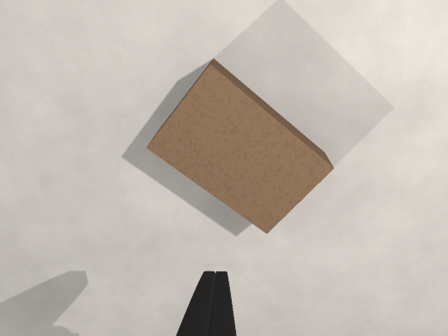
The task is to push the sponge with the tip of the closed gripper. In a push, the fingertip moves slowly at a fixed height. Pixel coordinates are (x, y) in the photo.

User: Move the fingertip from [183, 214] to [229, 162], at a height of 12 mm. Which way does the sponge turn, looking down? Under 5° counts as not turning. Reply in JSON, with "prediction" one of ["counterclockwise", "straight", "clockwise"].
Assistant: {"prediction": "straight"}
